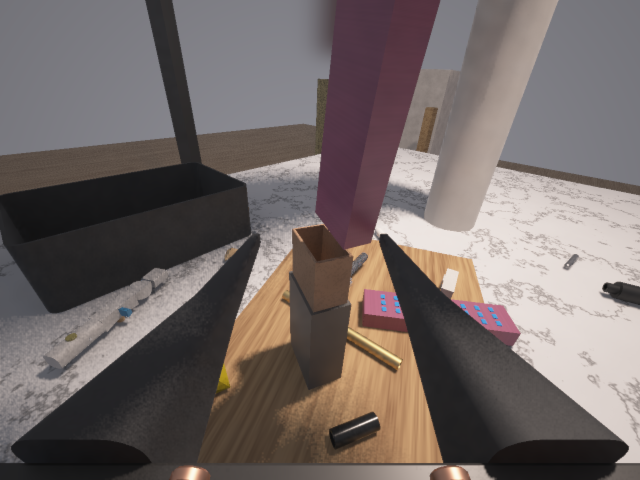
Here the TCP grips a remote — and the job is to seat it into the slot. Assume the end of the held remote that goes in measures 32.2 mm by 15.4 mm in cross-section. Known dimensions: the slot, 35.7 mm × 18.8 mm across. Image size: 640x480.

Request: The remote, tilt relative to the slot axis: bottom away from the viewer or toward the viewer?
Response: away
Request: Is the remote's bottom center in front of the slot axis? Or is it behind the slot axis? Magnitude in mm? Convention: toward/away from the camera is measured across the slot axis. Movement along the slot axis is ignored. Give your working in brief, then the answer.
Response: Bottom at (341, 226), slot at (320, 240)
Gap along the axis ≈ 14.2 mm
Pushed straight in, it lands at (339, 249)
Its miss has a component of 7.6 px toward the viewer
Scale that way ≈ 0.95 px/mm
Offset = 7.6 / 0.95 = 8.0 mm
Answer: in front, 8.0 mm
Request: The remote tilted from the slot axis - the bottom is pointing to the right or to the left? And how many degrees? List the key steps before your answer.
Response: Bottom at (341, 226)
50 mm back along its center line: (360, 126)
If it were straight, that would be at (351, 122)
The difference has a component of 7.8 px to the right
At about 2.45 px/mm, that's 7.8 / 2.45 = 3.2 mm
Its upper end leans asin(3.2 / 50) = 4° that way, so its bottom points to the left
Answer: left, 4°
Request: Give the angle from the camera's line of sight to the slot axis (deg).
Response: 59°
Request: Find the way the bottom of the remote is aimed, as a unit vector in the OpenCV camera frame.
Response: [-0.10, 0.77, 0.63]
